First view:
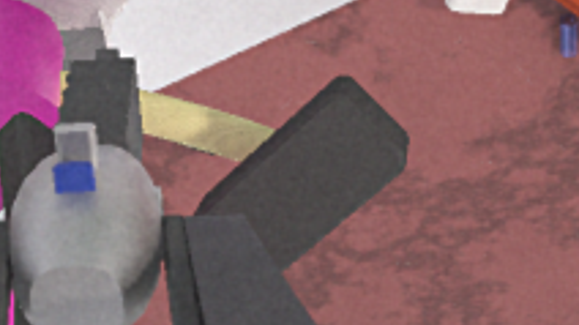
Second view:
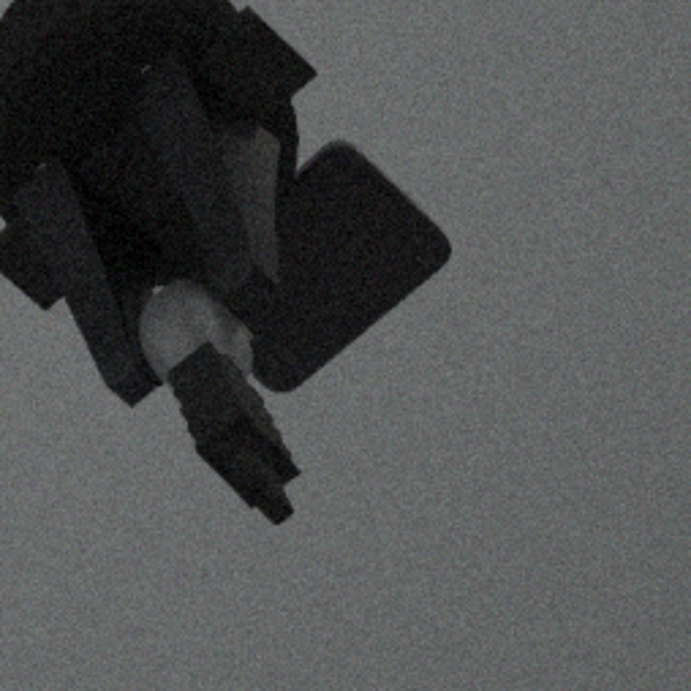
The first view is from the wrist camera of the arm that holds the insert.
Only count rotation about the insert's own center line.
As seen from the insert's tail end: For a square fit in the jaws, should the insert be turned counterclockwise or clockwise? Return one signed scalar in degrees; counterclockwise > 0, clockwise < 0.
-5

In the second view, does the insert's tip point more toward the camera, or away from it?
toward
